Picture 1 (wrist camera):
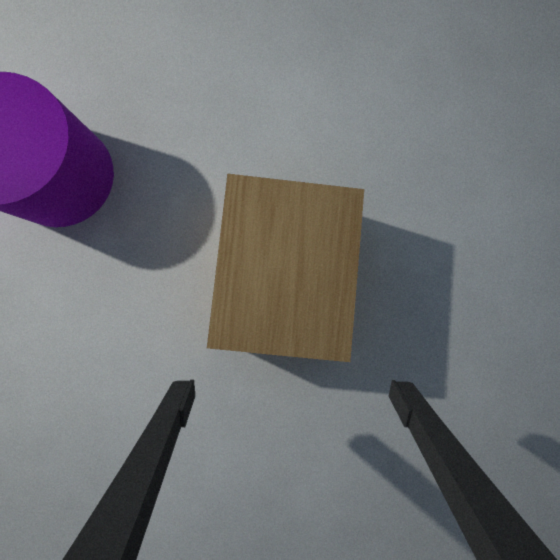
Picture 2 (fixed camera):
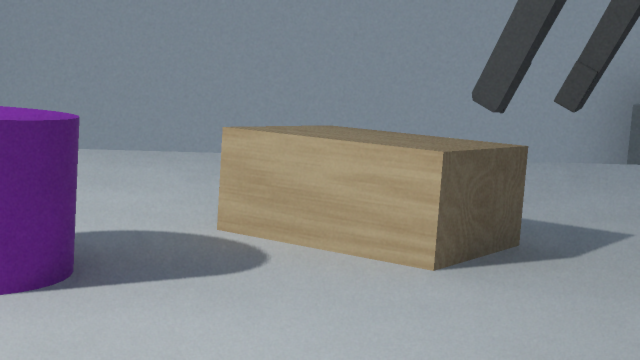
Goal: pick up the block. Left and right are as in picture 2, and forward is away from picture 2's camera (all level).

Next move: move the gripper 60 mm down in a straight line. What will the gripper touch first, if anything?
The table
